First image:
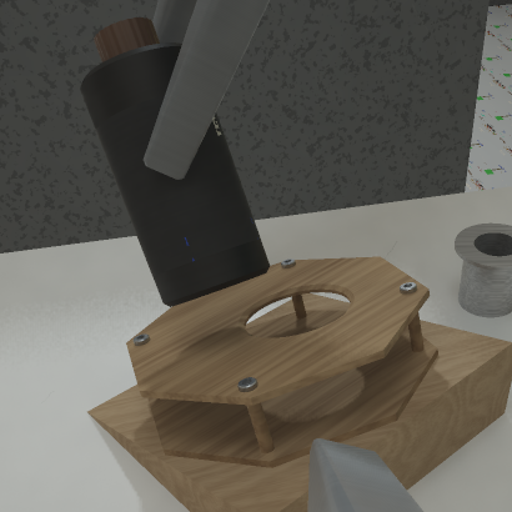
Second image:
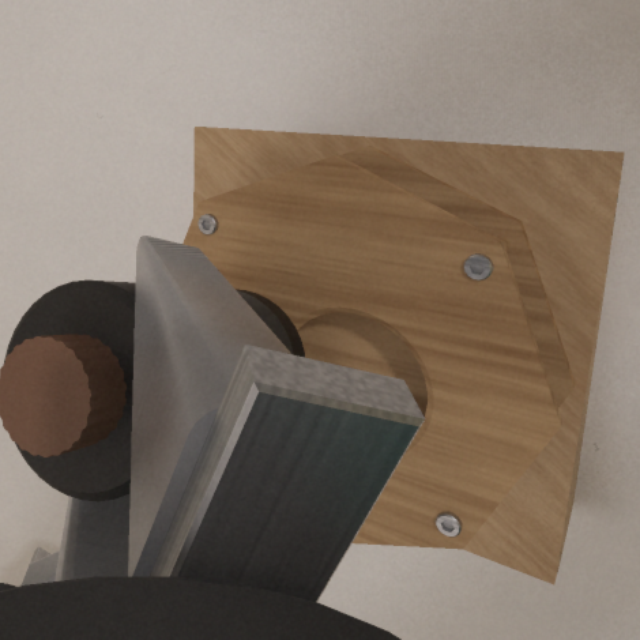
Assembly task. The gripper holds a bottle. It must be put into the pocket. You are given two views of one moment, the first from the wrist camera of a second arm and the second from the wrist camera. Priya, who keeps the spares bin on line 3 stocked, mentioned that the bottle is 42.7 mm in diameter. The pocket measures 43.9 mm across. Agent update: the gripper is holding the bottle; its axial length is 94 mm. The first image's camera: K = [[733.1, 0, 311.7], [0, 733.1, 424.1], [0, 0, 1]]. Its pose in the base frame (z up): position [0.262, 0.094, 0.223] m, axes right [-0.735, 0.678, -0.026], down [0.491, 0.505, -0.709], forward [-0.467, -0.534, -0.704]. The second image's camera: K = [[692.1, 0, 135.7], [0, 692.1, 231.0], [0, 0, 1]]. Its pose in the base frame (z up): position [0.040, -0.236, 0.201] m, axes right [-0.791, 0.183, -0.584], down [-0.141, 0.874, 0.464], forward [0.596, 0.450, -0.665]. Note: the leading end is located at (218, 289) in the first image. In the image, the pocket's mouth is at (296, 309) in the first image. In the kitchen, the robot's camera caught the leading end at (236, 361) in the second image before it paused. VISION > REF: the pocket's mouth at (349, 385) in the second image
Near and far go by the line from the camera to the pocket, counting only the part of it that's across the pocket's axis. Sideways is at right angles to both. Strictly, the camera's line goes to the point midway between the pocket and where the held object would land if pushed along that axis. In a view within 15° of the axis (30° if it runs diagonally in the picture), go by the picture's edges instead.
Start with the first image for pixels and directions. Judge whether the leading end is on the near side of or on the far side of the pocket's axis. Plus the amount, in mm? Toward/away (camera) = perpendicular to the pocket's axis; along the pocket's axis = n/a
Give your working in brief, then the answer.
The first image: leading end at (218, 289), pocket at (296, 309)
The second image: leading end at (236, 361), pocket at (349, 385)
Let g be the gap along the axis, d the offset away from the first image's camera, and s the offset to the right in the first image
s ≈ -26.9 mm
In the first image it looks 14.3 mm out along the axis: 0.92 g + 0.38 d + 0.02 s = 14.3
In the second image it looks 18.3 mm out along the axis: 0.53 g - 0.85 d - 0.05 s = 18.3
Solving: g = 19.4 mm, d = -7.9 mm
Final answer: 7.9 mm to the near side

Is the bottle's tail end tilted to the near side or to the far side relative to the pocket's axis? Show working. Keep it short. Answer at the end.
If it were straight, the bottle would be seen about 70° from end-on
It's seen about 89° from end-on
Its tail end leans 89 - 70 = 19° to the far side, so its leading end points to the near side
Final answer: Far side
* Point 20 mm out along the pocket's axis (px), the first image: (284, 262)
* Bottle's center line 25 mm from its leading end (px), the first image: (194, 225)
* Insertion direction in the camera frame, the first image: [0.22, 0.82, 0.52]
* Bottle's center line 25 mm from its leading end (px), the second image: (201, 367)
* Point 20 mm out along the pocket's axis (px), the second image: (321, 411)
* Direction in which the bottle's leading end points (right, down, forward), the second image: [0.50, 0.10, 0.86]
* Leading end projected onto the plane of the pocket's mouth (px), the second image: (267, 340)
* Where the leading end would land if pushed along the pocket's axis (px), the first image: (232, 335)

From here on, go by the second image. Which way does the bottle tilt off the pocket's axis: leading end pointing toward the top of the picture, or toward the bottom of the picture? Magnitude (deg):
7° down
